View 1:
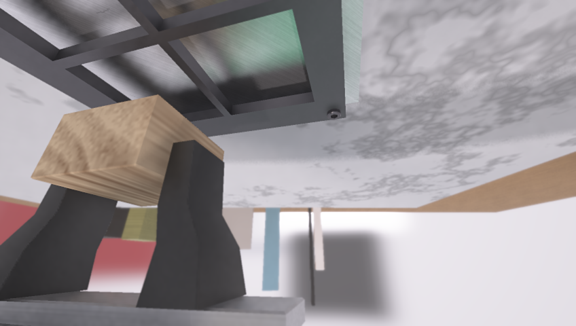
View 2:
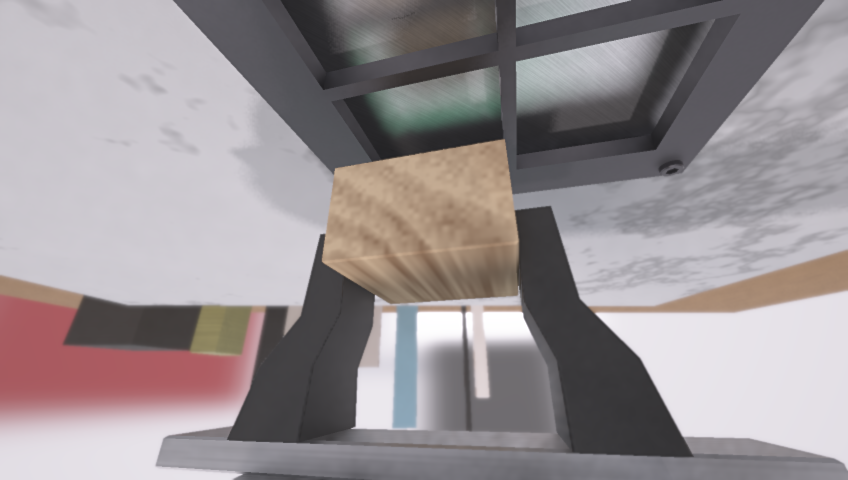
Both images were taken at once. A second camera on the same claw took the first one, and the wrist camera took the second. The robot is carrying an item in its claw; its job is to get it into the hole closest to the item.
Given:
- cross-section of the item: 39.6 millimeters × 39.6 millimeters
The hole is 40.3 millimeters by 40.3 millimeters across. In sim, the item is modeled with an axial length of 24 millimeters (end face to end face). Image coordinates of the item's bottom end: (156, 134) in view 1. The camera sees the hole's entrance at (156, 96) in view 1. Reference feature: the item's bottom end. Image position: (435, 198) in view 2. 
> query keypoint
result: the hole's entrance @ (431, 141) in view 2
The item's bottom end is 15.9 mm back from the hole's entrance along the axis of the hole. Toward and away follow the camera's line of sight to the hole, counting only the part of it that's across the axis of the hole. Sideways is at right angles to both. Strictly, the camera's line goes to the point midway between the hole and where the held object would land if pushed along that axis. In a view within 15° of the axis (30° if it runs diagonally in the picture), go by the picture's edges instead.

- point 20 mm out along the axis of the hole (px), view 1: (143, 137)
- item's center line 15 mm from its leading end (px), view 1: (146, 168)
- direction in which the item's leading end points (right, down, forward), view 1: [-0.01, -0.91, 0.42]
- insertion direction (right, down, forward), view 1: [0.00, -0.92, 0.39]
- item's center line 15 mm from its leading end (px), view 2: (435, 247)
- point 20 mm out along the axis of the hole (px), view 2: (431, 202)
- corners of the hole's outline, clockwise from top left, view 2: (331, 101), (499, 65), (505, 171), (389, 187)
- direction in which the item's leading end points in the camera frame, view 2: [-0.01, -0.91, 0.42]
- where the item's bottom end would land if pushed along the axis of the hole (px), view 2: (434, 152)
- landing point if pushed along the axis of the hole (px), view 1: (165, 103)
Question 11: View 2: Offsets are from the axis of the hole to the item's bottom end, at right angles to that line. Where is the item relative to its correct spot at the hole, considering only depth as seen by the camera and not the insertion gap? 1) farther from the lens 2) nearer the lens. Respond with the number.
1
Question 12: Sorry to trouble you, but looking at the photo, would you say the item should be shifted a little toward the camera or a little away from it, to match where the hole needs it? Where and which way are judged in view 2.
toward
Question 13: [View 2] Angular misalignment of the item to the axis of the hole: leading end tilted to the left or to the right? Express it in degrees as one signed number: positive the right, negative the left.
0
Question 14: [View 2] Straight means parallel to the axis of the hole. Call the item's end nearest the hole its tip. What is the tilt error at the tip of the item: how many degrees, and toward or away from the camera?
2° away from the camera
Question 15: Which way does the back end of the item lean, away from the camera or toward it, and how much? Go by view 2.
Toward the camera, 2 degrees.
